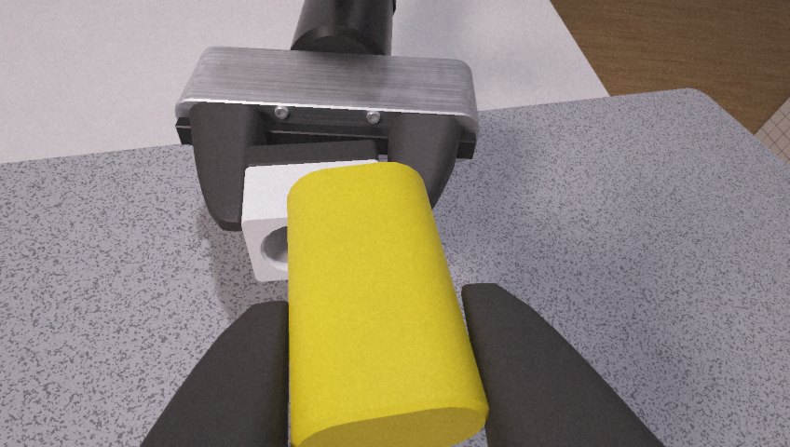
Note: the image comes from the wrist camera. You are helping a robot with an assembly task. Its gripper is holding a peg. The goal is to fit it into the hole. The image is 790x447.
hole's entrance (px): (319, 248)
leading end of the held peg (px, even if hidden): (356, 195)
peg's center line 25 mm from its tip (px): (368, 277)
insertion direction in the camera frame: [-0.14, -0.75, 0.65]
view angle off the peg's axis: 44°
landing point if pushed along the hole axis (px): (351, 159)
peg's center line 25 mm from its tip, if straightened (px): (367, 280)

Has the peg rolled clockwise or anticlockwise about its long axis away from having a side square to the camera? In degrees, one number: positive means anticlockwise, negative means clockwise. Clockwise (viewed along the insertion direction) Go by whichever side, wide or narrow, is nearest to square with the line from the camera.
-2

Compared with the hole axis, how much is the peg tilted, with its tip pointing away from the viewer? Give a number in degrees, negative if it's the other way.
2

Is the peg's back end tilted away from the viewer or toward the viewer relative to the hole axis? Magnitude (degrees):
toward, 2°

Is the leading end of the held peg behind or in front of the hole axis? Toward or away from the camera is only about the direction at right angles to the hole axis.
in front

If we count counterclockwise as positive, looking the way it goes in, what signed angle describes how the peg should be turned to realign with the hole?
-4°

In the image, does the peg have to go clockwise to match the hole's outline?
Yes.
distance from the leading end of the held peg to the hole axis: 37.2 mm
